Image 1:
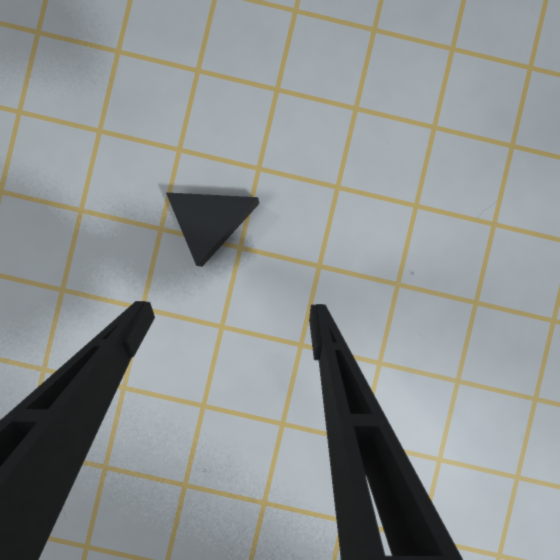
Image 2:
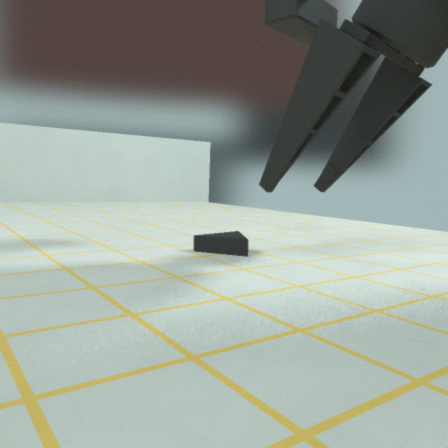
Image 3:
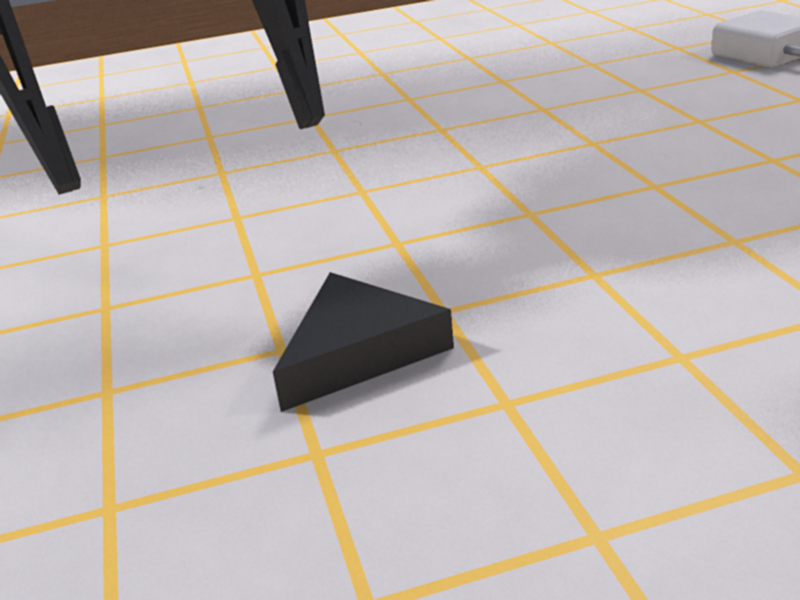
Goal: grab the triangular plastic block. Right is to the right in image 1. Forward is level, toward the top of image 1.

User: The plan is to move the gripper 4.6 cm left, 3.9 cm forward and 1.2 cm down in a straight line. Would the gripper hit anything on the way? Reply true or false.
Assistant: false
